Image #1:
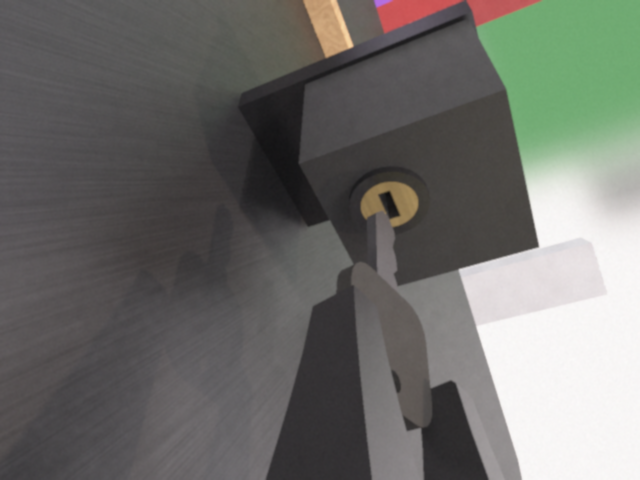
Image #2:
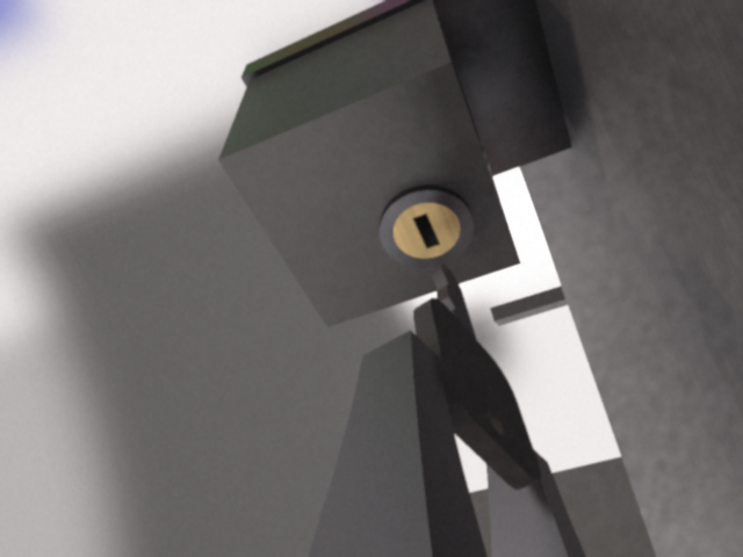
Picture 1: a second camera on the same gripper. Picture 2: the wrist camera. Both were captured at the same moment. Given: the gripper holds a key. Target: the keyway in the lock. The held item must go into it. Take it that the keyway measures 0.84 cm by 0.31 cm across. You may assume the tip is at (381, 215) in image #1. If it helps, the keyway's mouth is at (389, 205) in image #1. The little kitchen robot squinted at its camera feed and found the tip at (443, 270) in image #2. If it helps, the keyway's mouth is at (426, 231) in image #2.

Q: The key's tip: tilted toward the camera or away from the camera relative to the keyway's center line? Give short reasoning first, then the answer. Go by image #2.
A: Tip at (443, 270)
30 mm back along its center line: (471, 374)
If it were straight, that would be at (462, 386)
The difference has a component of 10.3 px toward the camera
At about 4.23 px/mm, that's 10.3 / 4.23 = 2.4 mm
Its rear end leans asin(2.4 / 30) = 5° that way, so its tip points away from the camera
=> Away
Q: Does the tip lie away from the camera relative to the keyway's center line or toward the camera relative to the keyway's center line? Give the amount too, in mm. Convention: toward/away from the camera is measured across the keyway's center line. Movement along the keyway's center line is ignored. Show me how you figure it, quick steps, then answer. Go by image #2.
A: Image #2: tip at (443, 270), keyway at (426, 231)
Image #1: tip at (381, 215), keyway at (389, 205)
Let g be the gap along the axis, d the offset away from image #2's camera, and s the offset to the right in image #2
s ≈ 2.2 mm
In image #2 it looks 8.1 mm out along the axis: 0.57 g + 0.82 d - 0.01 s = 8.1
In image #1 it looks 2.0 mm out along the axis: 0.62 g - 0.78 d - 0.01 s = 2.0
Solving: g = 8.4 mm, d = 4.1 mm
=> Away, 4.1 mm
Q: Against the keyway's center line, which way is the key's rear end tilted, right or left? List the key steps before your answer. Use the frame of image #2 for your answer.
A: Tip at (443, 270)
30 mm back along its center line: (471, 374)
If it were straight, that would be at (462, 386)
The difference has a component of 10.8 px right
At about 6.39 px/mm, that's 10.8 / 6.39 = 1.7 mm
Its rear end leans asin(1.7 / 30) = 3° that way, so its tip points left
=> Right
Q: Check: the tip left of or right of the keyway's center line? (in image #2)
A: Right
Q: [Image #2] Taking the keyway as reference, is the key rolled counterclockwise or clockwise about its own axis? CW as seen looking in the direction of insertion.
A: Counterclockwise
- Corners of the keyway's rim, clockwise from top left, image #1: (377, 194), (389, 190), (400, 215), (388, 219)
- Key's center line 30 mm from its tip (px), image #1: (384, 329)
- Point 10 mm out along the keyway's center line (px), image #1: (393, 232)
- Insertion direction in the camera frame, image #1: [0.02, -0.67, 0.74]
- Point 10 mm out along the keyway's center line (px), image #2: (430, 260)
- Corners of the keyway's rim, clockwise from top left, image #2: (412, 218), (426, 212), (440, 244), (426, 249)
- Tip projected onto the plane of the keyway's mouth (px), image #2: (439, 245)
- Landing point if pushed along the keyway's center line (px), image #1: (378, 192)
